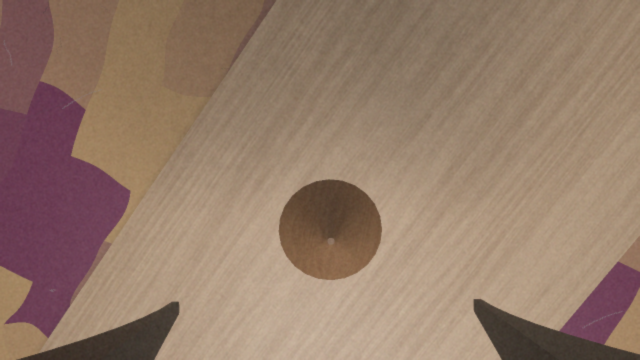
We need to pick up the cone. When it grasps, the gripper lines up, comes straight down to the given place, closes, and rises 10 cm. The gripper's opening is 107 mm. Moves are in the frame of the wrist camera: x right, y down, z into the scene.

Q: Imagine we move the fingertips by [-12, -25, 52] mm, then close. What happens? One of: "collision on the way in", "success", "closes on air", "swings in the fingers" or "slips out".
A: slips out
